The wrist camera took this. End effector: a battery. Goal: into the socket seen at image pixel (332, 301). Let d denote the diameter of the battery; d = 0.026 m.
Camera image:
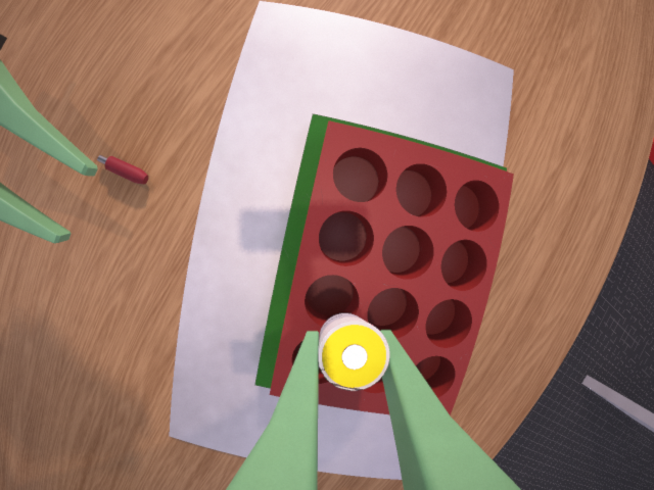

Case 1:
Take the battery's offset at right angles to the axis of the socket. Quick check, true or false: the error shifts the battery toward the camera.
False

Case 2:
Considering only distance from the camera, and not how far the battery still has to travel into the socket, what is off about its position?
It is too far from the camera

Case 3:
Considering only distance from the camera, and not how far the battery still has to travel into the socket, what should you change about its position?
Move it closer to the camera

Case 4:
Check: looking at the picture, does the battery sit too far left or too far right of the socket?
Too far right

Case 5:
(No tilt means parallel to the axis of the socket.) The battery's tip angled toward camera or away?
away

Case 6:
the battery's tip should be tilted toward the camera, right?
yes

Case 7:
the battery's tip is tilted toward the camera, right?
no
